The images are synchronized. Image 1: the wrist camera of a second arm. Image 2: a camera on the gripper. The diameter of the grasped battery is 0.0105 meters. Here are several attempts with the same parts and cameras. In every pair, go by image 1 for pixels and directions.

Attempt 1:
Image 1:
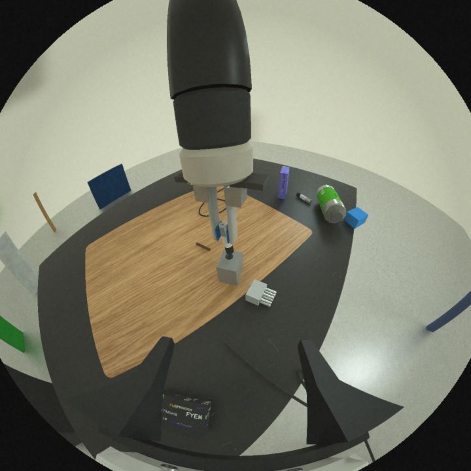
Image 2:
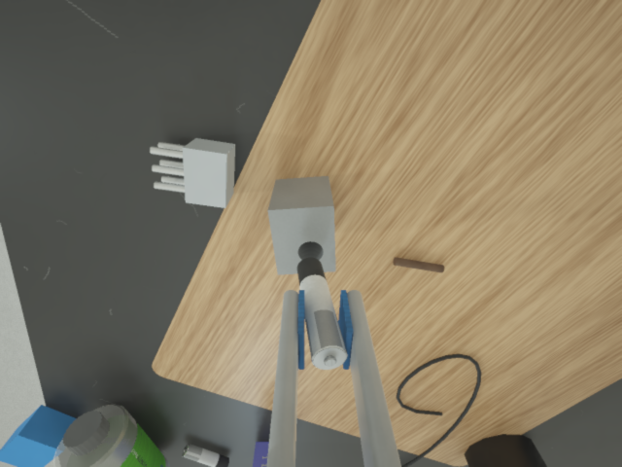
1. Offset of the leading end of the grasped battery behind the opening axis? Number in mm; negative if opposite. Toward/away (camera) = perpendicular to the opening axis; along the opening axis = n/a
2
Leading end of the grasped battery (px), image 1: (230, 251)
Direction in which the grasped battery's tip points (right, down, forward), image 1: [0.16, 0.76, 0.63]

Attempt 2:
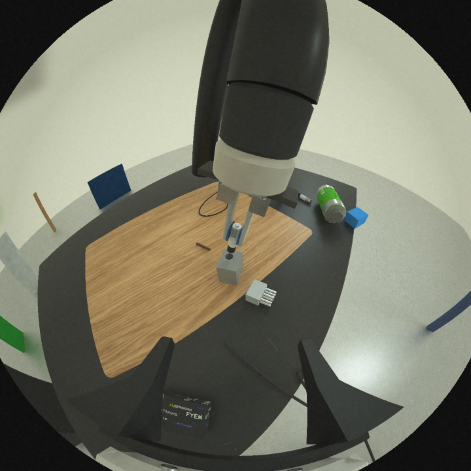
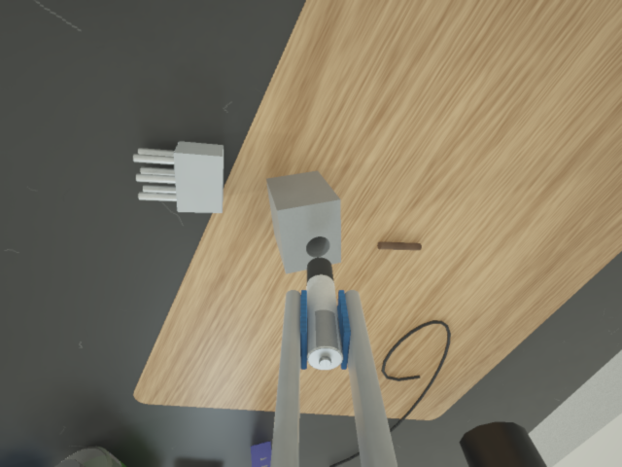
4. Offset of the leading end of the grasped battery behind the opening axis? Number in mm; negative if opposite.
2
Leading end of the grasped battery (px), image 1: (231, 250)
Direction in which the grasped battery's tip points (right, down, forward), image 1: [-0.17, 0.65, 0.74]

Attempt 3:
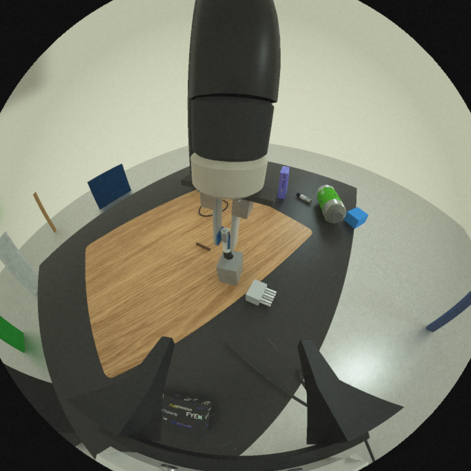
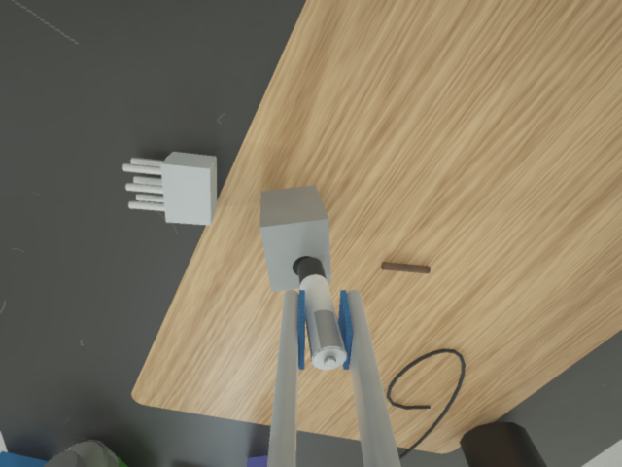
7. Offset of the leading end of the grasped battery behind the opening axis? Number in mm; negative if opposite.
1
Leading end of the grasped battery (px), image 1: (227, 255)
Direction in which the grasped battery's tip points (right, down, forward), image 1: [0.04, 0.74, 0.67]

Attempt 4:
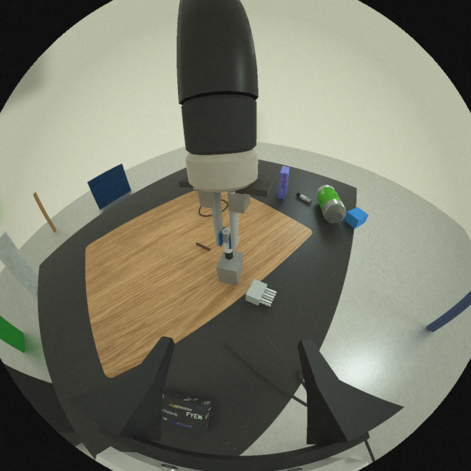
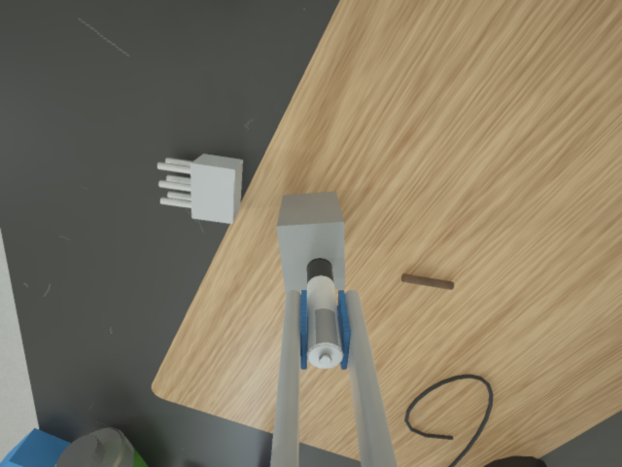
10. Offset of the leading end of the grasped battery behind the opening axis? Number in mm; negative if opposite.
0
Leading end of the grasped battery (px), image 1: (229, 256)
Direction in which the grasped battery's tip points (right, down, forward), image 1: [0.04, 0.74, 0.67]
